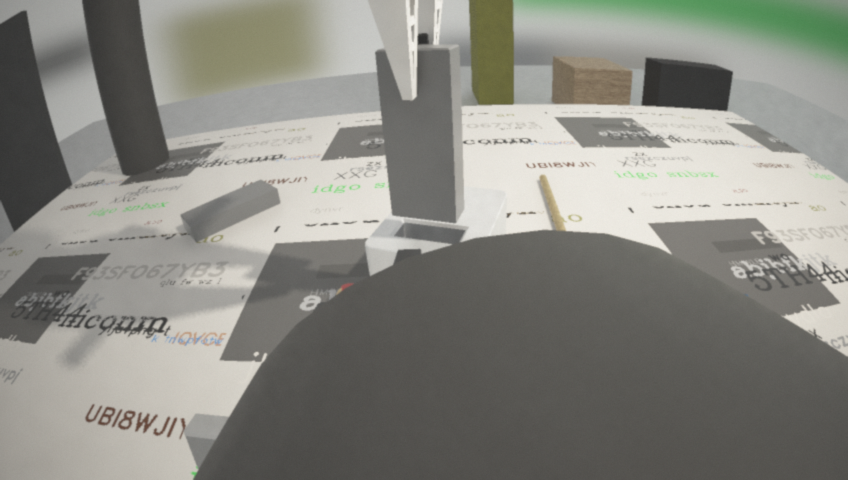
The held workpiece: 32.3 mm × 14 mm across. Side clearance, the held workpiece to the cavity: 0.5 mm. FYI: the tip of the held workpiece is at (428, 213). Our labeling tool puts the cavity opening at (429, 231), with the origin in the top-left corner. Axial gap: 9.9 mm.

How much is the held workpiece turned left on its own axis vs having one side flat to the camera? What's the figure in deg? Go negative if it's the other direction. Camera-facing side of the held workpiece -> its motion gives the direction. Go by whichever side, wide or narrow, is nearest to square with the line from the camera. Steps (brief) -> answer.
Across its lower end, its midline runs from (399, 210) to (458, 217)
Square to the camera, that would run from (396, 215) to (460, 211)
So it's rolled about 21° left
=> +21
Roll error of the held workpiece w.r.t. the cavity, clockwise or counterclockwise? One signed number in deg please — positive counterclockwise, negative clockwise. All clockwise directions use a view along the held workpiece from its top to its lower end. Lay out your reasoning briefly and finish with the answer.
Across its lower end, its midline runs from (399, 210) to (458, 217)
Matched to the cavity, that would run from (399, 210) to (458, 217)
So it's rolled about 0°
=> 0
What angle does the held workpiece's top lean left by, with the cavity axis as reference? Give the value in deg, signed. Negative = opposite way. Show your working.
Lower end at (428, 213)
50 mm back along its center line: (421, 113)
If it were straight, that would be at (421, 113)
The difference has a component of 0.0 px left
At about 2.3 px/mm, that's 0.0 / 2.3 = 0.0 mm
Its top leans asin(0.0 / 50) = 0° that way
=> 0
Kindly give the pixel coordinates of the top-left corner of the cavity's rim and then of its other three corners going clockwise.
(404, 219), (465, 227), (457, 243), (392, 234)
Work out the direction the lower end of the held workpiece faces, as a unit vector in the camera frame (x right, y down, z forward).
[0.06, 0.85, 0.53]
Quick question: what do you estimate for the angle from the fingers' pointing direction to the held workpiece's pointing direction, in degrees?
9
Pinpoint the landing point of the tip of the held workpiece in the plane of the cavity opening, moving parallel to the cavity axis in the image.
(429, 231)
